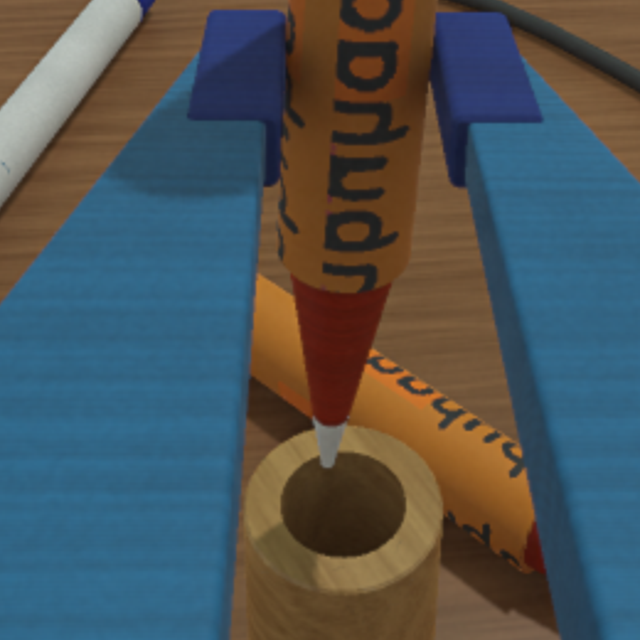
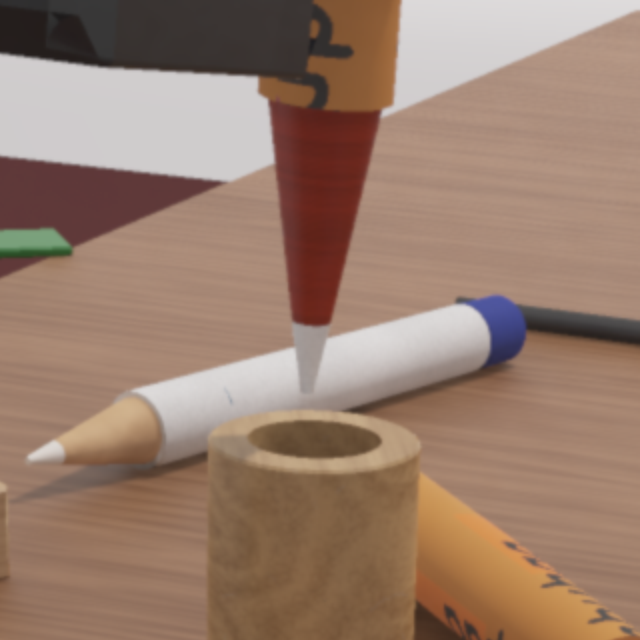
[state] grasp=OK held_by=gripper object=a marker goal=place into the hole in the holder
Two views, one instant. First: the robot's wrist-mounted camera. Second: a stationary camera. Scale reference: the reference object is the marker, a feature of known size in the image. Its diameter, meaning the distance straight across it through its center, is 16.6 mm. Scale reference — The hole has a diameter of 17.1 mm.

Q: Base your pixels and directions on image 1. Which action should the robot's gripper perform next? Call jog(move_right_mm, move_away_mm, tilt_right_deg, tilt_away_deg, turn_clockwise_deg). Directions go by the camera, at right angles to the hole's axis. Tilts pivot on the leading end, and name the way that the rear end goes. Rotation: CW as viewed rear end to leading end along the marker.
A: jog(2.2, -1.9, -3, 0, 0)
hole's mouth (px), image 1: (343, 502)
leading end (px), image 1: (327, 462)
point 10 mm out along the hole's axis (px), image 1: (344, 449)
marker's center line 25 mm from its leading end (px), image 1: (338, 321)
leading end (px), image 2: (306, 392)
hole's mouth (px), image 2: (314, 438)
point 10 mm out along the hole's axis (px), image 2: (316, 362)
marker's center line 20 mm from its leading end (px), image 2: (316, 237)
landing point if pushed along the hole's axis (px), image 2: (305, 432)
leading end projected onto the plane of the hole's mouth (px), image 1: (327, 490)
